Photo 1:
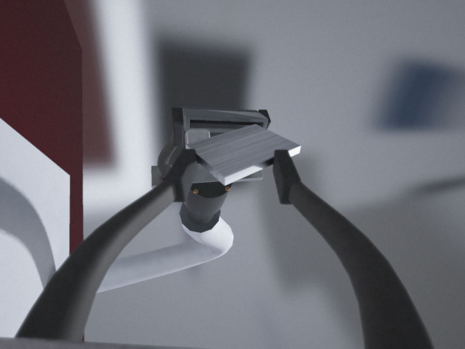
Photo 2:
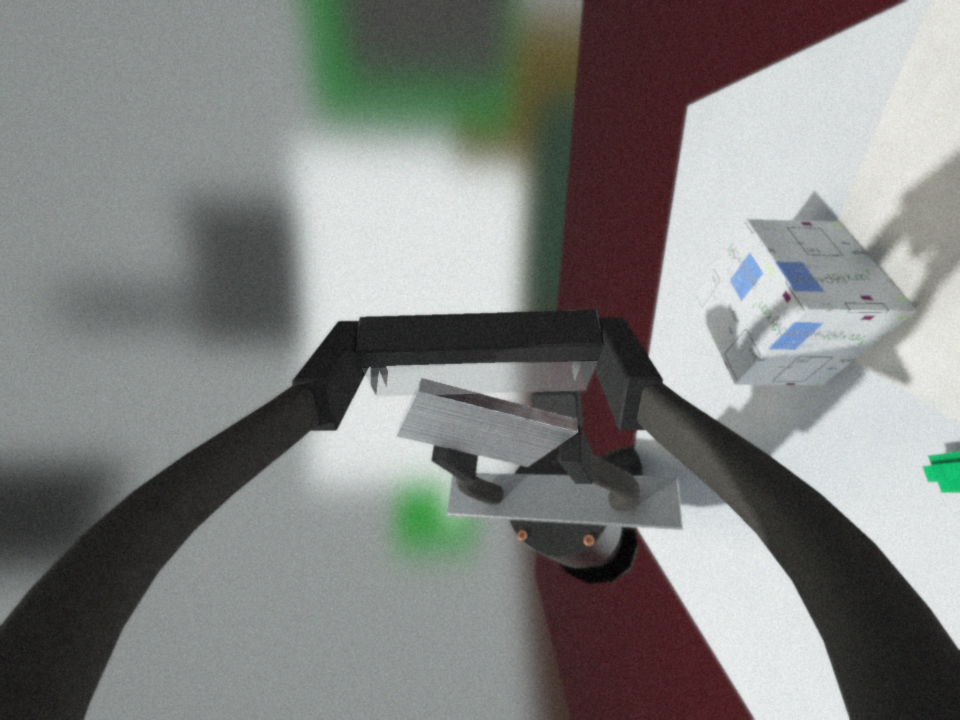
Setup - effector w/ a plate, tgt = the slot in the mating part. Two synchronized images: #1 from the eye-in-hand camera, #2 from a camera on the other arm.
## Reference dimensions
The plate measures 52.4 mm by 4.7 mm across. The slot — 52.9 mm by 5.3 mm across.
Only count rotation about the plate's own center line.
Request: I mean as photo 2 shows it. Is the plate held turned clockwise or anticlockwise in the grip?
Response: anticlockwise

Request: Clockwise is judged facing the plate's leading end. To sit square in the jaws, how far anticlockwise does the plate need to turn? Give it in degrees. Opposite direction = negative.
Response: -2
